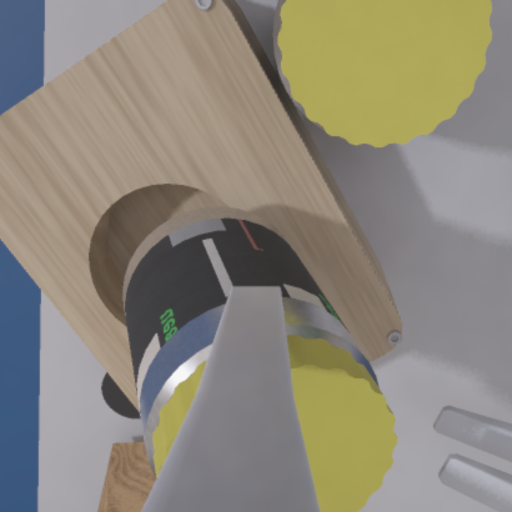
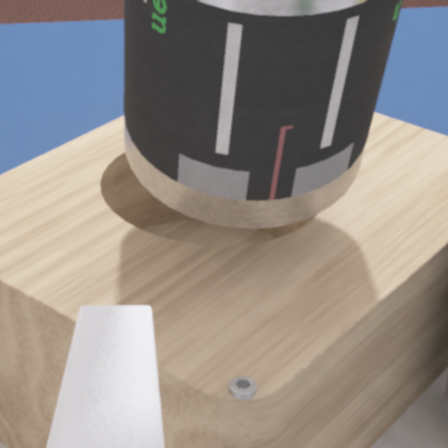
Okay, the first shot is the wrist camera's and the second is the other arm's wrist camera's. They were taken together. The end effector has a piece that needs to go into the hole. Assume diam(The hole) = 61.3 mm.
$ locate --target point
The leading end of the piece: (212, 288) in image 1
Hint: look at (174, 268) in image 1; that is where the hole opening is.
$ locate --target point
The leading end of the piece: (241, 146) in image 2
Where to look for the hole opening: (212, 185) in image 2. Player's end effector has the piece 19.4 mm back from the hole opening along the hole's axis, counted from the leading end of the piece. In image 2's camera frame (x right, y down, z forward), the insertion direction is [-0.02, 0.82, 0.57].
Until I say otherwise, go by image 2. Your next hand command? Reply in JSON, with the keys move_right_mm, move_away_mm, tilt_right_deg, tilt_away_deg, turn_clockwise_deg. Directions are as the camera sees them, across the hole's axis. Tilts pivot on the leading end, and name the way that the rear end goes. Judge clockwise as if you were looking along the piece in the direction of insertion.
{"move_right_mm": -7.0, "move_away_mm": 14.2, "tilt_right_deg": -2, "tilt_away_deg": 17, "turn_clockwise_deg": 0}
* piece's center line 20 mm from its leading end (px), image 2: (249, 83)
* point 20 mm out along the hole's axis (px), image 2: (216, 118)
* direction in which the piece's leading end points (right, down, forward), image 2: [-0.02, 0.62, 0.78]
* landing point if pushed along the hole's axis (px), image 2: (236, 213)
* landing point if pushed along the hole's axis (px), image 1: (217, 267)
